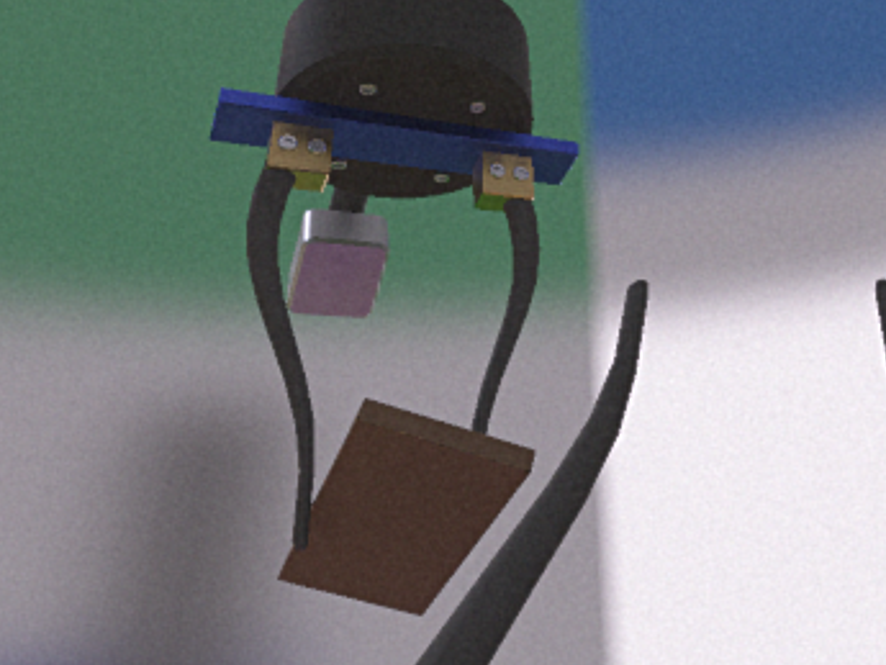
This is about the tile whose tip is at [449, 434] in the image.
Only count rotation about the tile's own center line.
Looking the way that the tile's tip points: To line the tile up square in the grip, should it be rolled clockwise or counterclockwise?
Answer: clockwise
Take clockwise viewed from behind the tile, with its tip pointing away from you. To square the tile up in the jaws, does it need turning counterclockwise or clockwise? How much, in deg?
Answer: clockwise, 17.6 deg
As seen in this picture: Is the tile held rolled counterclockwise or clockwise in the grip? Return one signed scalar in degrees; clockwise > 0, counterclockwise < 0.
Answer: 17.6
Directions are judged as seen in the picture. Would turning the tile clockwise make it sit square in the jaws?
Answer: no
